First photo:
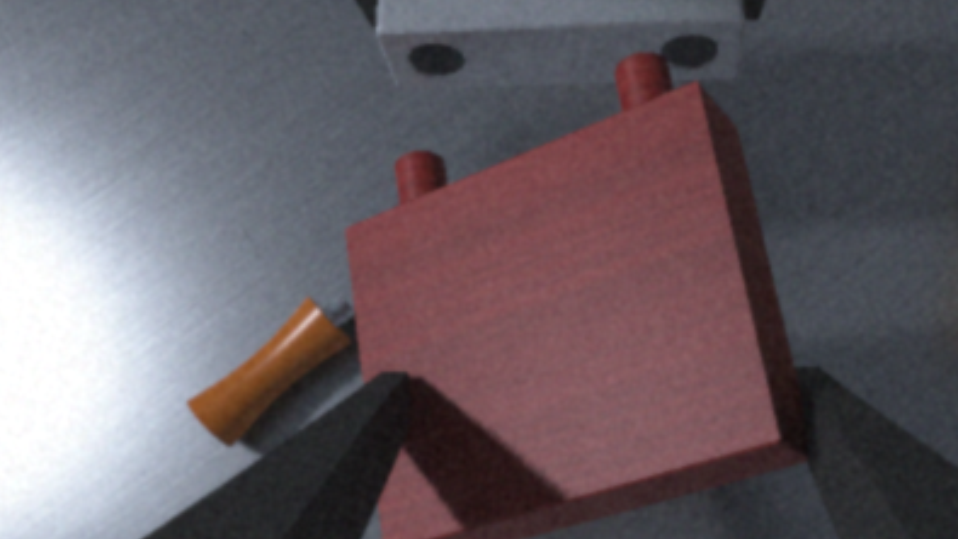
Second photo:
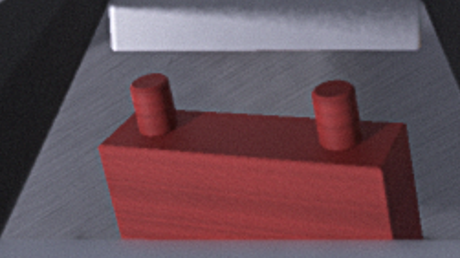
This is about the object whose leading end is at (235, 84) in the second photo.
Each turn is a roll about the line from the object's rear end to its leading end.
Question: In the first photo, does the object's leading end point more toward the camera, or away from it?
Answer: away
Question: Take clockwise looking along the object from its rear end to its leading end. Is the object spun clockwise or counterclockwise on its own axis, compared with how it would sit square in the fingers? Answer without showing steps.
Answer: counterclockwise
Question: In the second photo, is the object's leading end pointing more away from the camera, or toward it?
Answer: toward
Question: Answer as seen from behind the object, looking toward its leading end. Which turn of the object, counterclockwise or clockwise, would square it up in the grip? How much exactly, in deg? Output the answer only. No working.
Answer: clockwise, 26°
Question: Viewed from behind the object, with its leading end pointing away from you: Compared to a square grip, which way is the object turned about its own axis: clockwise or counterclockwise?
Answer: counterclockwise
